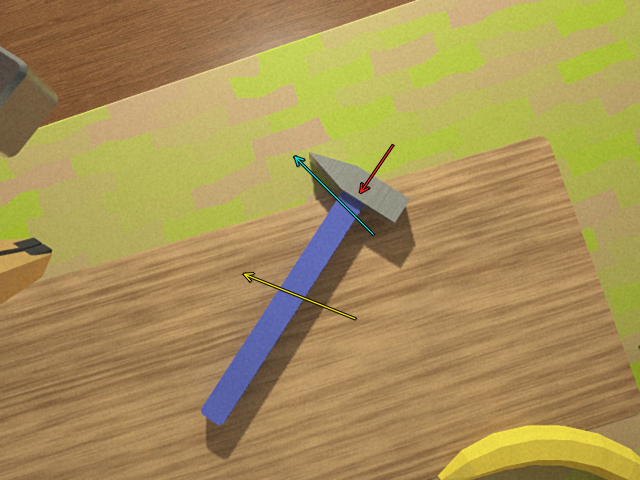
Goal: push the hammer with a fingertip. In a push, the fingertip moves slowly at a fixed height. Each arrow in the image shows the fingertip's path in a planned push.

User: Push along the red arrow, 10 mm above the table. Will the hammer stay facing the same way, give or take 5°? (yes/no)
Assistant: yes
